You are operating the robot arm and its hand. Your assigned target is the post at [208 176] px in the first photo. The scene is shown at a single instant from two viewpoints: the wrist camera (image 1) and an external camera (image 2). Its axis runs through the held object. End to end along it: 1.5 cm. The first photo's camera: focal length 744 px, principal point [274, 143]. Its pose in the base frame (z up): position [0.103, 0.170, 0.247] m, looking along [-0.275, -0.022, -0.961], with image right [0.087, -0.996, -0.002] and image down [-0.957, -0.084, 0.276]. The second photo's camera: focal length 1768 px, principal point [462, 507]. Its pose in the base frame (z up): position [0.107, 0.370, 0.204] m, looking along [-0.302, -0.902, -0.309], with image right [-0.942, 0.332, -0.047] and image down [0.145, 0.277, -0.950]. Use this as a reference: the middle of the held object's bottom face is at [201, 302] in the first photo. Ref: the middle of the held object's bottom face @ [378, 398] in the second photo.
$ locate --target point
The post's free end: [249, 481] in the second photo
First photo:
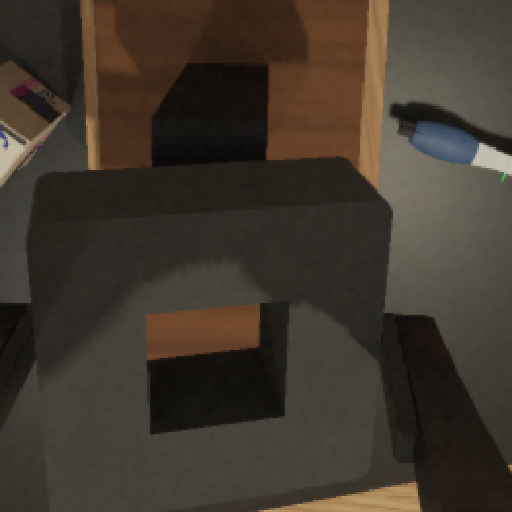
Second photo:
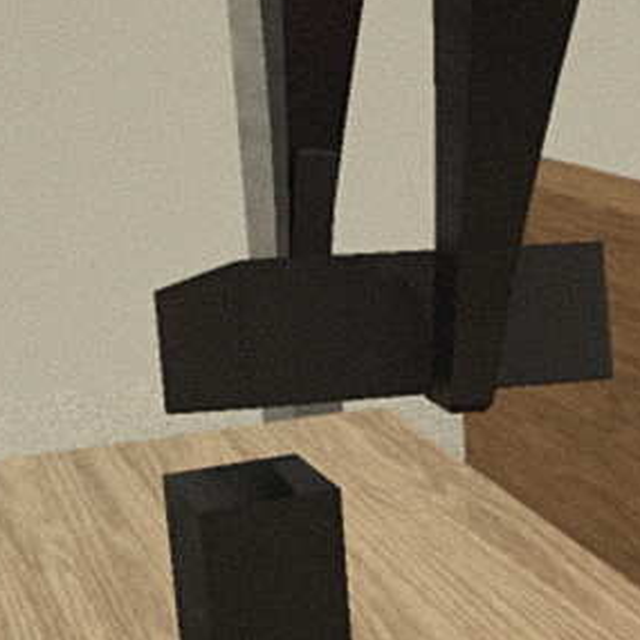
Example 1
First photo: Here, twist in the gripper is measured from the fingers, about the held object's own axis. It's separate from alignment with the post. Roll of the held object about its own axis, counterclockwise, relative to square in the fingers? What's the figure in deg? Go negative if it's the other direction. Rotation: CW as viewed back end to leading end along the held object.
0

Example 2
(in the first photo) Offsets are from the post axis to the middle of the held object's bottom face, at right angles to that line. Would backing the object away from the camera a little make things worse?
Yes

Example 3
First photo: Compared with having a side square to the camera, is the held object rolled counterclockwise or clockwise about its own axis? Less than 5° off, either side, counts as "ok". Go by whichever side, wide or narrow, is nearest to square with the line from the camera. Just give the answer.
clockwise

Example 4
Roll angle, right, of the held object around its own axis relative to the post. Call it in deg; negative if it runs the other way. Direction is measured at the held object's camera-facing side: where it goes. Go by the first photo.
0

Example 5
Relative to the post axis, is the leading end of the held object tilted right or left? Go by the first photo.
left
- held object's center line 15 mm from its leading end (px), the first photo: [218, 367]
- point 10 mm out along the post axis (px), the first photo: [202, 200]
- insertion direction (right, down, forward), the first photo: [0.00, -0.28, 0.96]
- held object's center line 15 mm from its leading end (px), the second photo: [367, 269]
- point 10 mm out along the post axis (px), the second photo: [242, 397]
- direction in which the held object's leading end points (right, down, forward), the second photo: [0.08, 0.99, 0.07]
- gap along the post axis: 8 mm
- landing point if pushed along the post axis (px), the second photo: [382, 460]
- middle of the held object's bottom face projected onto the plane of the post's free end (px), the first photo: [205, 278]
